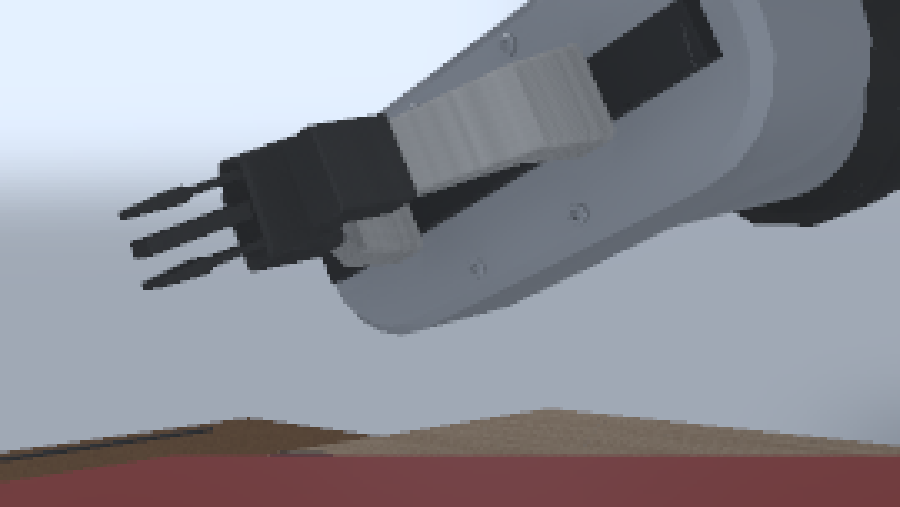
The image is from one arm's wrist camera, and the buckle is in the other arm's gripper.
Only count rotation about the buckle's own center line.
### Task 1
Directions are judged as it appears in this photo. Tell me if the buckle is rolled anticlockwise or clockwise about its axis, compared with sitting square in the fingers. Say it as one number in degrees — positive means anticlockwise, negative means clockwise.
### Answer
-14

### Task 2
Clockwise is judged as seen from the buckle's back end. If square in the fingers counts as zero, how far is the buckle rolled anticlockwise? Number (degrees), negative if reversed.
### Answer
14
